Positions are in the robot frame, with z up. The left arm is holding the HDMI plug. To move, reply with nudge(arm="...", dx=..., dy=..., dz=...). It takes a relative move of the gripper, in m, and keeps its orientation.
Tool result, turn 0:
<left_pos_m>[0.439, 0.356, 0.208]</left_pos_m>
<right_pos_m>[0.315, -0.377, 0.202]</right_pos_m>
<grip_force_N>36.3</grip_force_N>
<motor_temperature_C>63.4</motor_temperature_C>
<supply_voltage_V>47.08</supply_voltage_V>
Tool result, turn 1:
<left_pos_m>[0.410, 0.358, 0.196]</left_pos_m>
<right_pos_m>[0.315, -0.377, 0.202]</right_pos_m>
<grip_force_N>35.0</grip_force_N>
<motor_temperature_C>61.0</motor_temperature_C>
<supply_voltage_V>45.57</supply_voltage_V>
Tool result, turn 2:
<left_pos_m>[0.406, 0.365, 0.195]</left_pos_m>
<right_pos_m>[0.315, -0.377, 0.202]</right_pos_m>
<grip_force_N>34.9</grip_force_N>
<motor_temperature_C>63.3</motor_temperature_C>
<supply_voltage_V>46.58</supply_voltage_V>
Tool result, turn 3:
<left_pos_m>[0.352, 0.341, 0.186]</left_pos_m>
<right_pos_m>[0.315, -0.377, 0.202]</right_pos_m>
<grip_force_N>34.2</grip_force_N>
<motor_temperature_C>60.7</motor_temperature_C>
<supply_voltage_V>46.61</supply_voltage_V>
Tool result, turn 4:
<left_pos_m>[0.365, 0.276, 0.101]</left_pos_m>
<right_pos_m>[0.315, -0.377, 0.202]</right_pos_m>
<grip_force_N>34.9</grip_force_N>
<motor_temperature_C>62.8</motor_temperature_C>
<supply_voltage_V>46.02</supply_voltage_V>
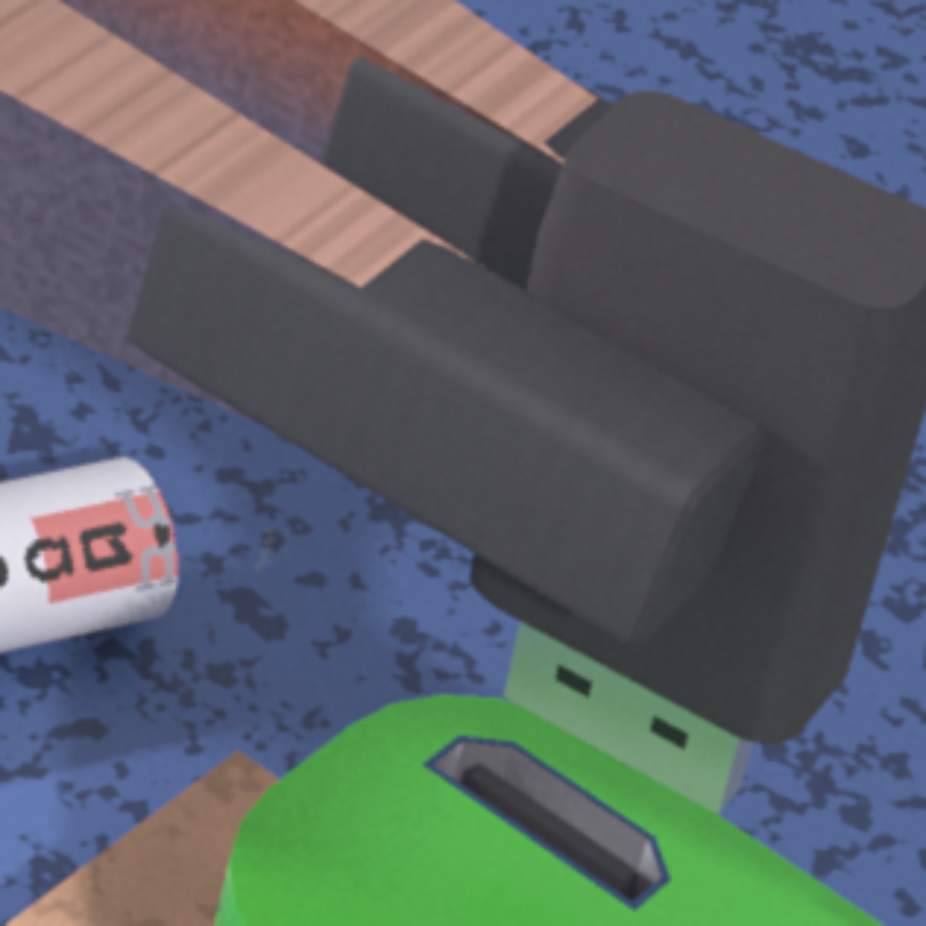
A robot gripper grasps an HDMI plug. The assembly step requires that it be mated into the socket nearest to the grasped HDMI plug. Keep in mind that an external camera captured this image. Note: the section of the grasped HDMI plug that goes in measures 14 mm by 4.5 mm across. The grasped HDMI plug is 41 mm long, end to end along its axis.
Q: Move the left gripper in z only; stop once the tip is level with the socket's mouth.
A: nudge(arm="left", dx=0.000, dy=0.000, dz=-0.009)

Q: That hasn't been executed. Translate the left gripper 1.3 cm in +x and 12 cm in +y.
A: nudge(arm="left", dx=0.013, dy=0.120, dz=0.000)

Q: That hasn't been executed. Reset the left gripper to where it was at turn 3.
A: nudge(arm="left", dx=-0.013, dy=0.065, dz=0.085)

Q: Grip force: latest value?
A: 34.9 N
